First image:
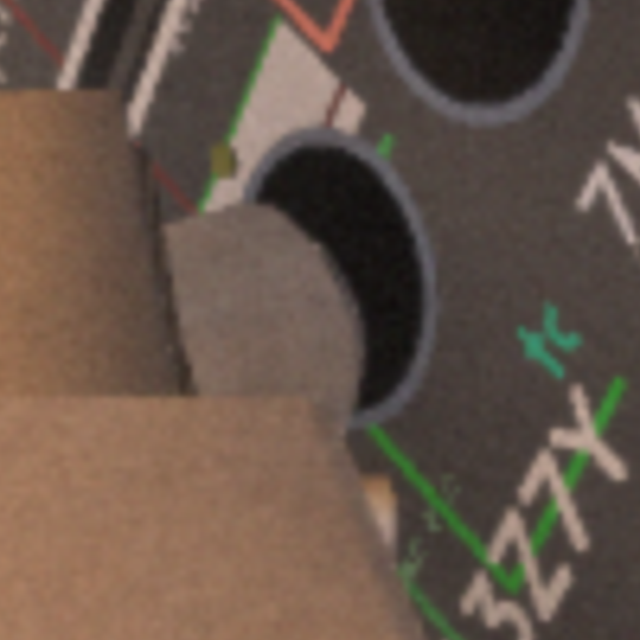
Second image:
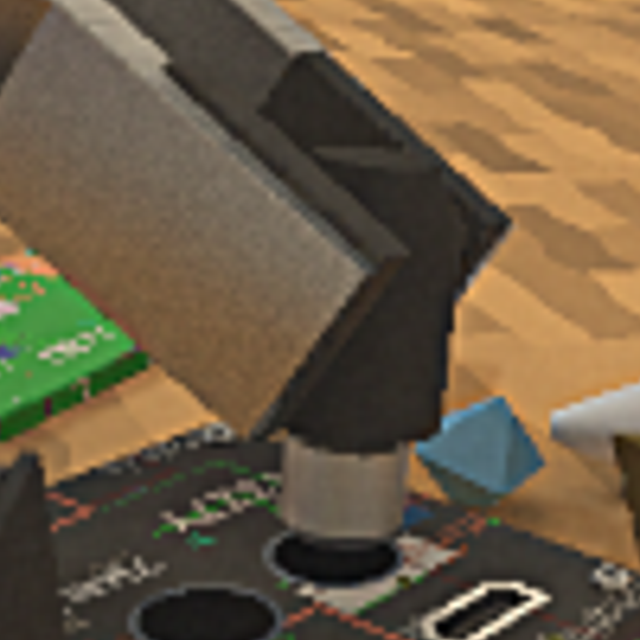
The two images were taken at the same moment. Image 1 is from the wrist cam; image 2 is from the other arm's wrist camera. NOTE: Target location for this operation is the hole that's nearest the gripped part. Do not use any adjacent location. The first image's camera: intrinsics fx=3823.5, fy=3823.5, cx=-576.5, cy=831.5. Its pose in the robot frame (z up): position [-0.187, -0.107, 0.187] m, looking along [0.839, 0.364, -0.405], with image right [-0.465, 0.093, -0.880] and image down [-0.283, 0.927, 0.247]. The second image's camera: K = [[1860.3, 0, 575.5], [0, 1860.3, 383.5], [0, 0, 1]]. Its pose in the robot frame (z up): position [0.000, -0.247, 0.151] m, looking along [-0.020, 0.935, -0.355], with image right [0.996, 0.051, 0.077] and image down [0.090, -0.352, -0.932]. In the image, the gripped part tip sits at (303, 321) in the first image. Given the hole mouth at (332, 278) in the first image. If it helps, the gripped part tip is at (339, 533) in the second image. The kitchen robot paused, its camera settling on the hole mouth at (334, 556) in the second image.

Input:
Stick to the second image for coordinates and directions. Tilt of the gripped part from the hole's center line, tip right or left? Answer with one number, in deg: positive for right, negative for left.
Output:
-3

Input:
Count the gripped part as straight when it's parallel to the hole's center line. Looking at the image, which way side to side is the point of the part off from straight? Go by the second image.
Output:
Left
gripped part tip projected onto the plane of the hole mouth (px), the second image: (338, 548)
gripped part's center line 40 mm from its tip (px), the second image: (373, 192)
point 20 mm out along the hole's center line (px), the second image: (340, 393)
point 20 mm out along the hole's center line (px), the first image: (25, 352)
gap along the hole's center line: 2 mm
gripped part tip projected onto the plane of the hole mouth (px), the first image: (331, 314)

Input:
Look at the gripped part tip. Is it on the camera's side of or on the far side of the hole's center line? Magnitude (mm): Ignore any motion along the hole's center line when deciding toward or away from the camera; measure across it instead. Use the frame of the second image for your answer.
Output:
far side, 2 mm

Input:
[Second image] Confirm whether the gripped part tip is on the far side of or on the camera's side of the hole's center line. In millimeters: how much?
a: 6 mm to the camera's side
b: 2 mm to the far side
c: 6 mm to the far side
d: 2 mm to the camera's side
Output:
b
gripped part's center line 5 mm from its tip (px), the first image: (226, 348)

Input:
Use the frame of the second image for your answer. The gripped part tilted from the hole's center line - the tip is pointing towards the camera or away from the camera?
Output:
towards

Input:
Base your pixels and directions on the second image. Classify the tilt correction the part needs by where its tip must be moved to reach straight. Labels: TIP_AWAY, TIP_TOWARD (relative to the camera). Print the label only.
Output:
TIP_AWAY
